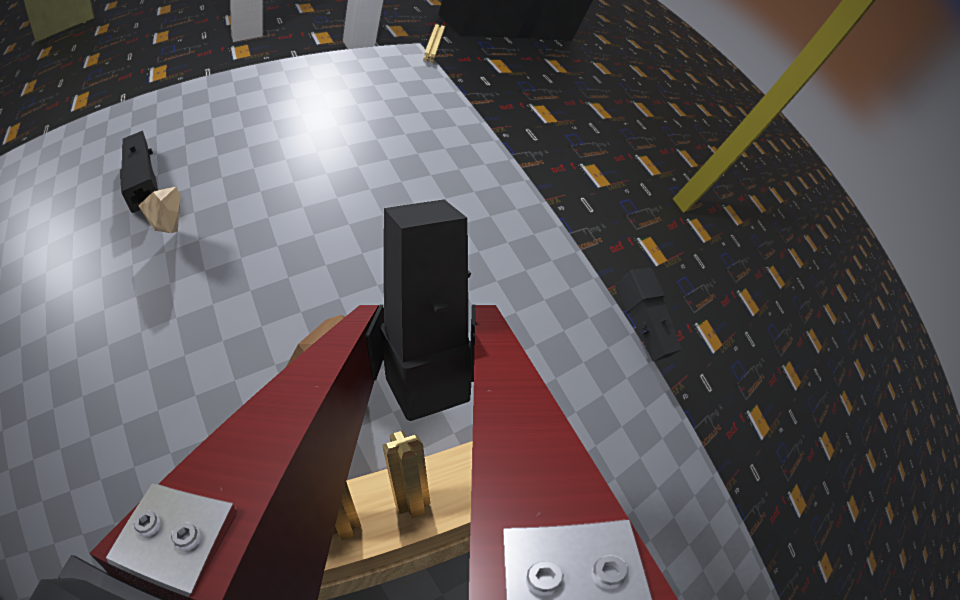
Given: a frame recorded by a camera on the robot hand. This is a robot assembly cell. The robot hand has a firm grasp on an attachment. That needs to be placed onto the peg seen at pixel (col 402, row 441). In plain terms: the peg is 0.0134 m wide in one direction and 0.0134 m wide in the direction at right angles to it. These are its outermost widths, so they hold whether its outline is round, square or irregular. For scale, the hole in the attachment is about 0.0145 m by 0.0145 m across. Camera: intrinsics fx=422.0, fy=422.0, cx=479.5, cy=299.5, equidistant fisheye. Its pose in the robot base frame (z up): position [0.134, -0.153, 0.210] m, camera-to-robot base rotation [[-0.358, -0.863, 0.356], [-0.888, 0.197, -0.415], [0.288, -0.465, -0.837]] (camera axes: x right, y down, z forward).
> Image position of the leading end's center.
(426, 388)

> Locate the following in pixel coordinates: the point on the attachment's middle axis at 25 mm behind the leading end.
(425, 328)

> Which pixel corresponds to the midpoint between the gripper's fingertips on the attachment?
(428, 325)

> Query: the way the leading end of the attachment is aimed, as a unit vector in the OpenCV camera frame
[-0.06, 0.83, 0.55]

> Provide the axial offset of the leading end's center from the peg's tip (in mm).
19.8

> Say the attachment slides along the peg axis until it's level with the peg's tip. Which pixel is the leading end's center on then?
(430, 432)

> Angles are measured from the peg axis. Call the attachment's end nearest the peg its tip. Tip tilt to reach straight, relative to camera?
9° toward the camera.

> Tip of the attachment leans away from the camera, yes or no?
Yes

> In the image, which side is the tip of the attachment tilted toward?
Left

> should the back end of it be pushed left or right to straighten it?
left

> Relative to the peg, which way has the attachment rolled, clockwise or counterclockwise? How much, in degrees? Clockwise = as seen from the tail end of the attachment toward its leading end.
1 degree counterclockwise

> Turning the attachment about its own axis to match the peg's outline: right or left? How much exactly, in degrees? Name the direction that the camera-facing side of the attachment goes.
1 degree left

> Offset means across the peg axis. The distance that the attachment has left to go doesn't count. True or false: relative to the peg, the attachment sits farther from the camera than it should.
True

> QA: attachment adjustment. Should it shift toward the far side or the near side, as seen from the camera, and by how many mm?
Near side, 3.0 mm

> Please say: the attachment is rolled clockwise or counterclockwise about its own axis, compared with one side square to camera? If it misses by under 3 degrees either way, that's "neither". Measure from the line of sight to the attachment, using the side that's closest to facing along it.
counterclockwise

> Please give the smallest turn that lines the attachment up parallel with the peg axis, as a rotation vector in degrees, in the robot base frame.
[0, 9, 0]

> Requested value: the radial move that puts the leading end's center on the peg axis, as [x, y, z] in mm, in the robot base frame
[-0.1, 11.0, 0.0]

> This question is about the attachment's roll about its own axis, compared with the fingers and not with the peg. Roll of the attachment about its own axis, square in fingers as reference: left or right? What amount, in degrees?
28 degrees right
